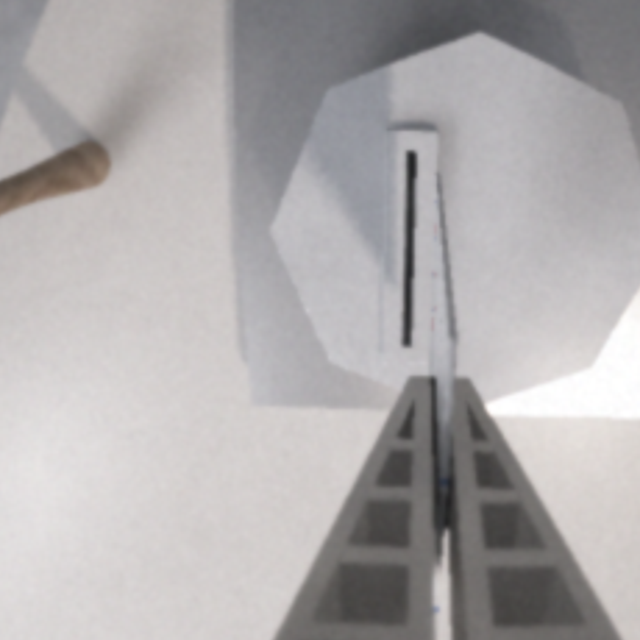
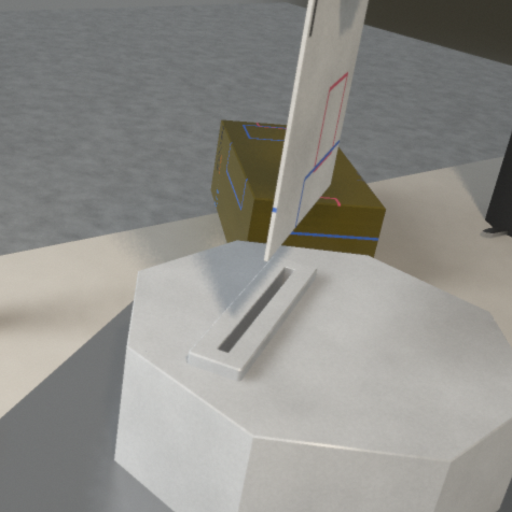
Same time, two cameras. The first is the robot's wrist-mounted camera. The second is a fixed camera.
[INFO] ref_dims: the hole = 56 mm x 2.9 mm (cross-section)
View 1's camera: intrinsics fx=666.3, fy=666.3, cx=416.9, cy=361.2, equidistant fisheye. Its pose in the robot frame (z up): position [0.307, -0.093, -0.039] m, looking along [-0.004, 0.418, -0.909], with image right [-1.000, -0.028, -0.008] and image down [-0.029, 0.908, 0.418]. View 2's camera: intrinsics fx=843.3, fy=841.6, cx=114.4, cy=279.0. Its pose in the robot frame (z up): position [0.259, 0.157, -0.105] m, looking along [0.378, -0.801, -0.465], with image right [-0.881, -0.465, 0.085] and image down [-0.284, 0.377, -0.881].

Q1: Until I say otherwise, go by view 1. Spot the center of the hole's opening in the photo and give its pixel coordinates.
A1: [409, 252]

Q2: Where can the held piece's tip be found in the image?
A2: [433, 285]

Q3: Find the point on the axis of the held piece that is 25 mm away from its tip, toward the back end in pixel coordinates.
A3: [434, 329]

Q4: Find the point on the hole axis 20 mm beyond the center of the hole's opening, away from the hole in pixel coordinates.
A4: [407, 274]

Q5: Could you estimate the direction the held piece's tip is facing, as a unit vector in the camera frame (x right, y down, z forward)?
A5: [0.01, -0.46, 0.89]

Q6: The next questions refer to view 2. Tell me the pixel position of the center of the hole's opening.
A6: [259, 305]

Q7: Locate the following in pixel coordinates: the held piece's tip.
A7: [300, 219]

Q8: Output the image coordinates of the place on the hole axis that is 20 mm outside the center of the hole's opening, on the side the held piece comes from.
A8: [272, 239]

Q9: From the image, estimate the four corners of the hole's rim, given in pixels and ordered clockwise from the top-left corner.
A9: [285, 266], [294, 269], [228, 352], [217, 348]

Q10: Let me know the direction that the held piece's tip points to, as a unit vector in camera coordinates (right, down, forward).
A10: [-0.06, 0.86, 0.50]

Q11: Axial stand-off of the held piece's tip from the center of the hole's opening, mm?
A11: 27.6 mm

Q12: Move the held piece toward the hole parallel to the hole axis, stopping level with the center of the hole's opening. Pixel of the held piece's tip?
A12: [281, 312]

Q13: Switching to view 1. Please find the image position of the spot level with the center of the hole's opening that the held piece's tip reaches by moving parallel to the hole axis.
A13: [432, 253]

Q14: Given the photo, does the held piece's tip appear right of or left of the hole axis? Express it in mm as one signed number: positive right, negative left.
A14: 6.2

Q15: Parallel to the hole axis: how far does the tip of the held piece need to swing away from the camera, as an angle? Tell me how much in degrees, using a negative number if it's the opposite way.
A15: 3

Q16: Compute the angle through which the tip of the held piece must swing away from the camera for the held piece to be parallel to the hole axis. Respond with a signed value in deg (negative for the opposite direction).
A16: 3

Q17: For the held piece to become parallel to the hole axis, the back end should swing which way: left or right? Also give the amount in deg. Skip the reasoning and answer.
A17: 0 degrees

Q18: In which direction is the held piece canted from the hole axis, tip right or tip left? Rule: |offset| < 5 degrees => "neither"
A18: neither

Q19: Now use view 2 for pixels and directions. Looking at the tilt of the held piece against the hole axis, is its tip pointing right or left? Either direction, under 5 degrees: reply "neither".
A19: neither
